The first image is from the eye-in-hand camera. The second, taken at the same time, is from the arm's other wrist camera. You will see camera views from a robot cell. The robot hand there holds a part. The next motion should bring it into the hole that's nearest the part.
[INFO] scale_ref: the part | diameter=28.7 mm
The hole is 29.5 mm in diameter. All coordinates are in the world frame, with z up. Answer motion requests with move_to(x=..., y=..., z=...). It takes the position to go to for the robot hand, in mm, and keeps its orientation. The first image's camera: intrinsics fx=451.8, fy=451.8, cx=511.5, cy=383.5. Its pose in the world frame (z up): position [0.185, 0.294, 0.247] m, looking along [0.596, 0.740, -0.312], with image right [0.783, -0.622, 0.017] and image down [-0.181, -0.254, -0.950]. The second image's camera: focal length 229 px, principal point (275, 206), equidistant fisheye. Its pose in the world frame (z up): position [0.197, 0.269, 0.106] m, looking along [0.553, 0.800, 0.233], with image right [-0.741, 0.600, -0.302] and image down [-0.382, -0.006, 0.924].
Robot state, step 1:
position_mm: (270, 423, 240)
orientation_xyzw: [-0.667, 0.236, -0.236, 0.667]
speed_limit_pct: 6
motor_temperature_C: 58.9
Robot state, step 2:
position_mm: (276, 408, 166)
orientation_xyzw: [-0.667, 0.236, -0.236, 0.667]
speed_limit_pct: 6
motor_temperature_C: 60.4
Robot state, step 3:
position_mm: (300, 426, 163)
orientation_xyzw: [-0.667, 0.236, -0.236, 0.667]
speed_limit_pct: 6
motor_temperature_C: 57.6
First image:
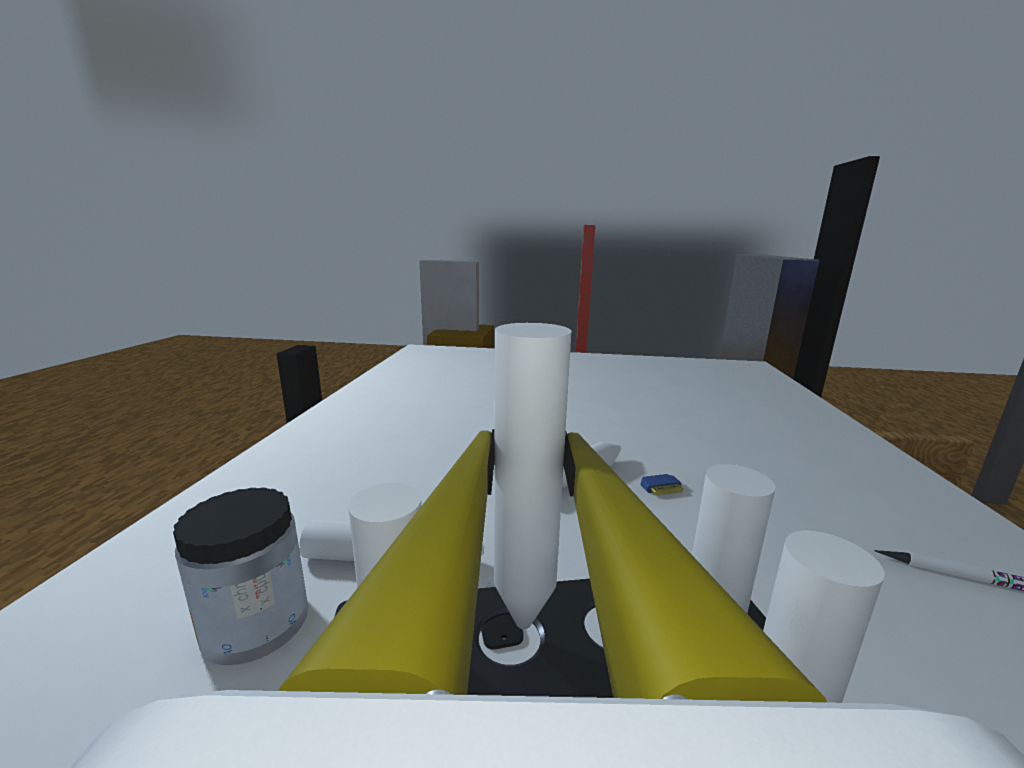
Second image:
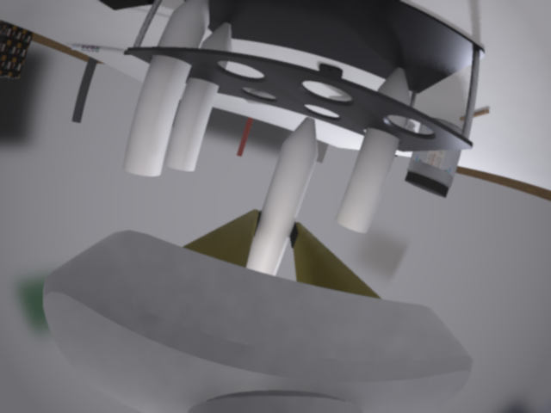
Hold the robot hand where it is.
move_to(x=300, y=426, z=163)
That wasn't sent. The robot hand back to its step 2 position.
move_to(x=276, y=408, z=166)
